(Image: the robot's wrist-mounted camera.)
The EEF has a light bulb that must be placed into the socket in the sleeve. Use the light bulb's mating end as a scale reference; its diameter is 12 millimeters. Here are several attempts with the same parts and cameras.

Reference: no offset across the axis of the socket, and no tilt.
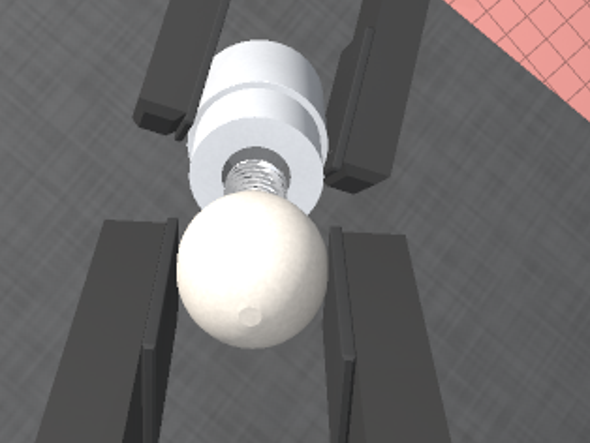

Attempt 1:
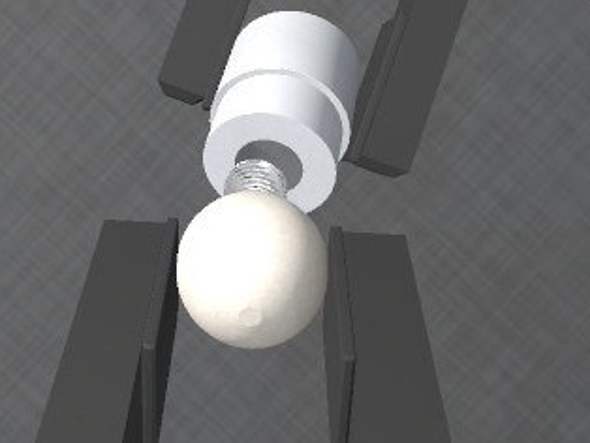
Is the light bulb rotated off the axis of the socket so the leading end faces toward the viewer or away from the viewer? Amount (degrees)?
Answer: away, 12.2°
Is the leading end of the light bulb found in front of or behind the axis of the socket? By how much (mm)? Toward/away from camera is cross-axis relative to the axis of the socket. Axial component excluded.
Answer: behind, 1.5 mm
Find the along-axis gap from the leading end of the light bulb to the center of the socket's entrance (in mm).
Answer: 4.1 mm

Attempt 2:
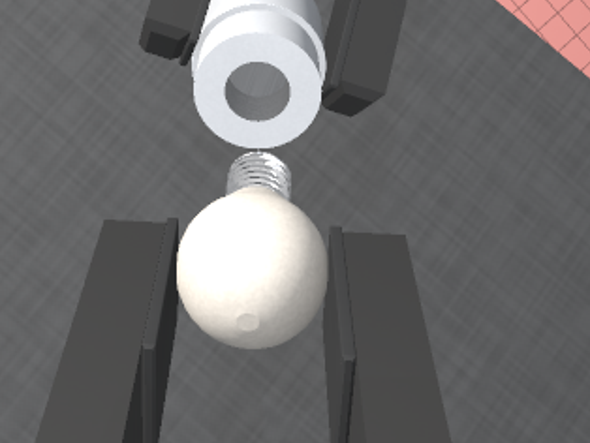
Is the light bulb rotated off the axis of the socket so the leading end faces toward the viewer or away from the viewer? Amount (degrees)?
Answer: toward, 4.4°
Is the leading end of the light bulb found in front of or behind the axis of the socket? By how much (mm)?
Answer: behind, 9.5 mm
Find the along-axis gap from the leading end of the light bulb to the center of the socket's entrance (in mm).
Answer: 17.4 mm
